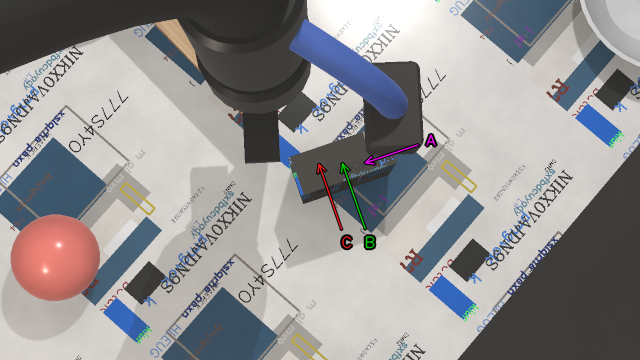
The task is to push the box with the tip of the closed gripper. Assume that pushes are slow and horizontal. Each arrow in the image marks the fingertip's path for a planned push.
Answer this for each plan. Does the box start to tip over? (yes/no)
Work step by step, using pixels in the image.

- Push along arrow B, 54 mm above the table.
Center of mass: (341, 166)
Path: (365, 229) to (342, 163)
The push is 54 mm up, and the edge of the base is 13 mm past the center of mass.
Tipping takes table friction over about 0.2, and most tables have more.
Answer: yes
